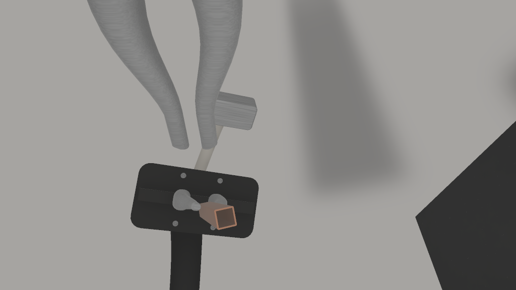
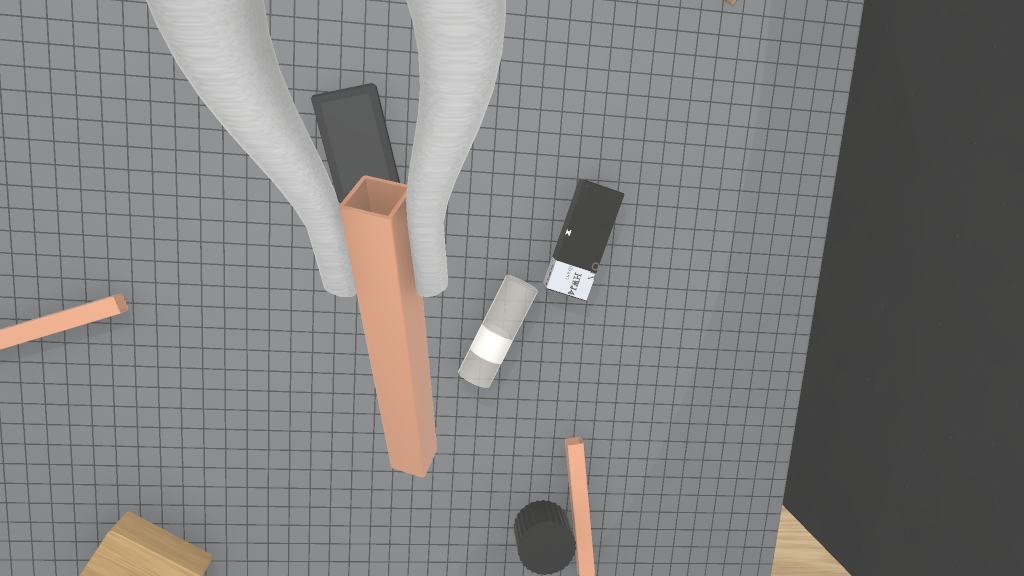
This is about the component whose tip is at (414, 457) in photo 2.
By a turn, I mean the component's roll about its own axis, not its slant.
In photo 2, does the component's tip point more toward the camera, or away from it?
Away

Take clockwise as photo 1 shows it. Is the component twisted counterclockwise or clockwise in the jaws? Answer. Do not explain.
Counterclockwise

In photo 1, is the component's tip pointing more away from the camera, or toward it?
Toward
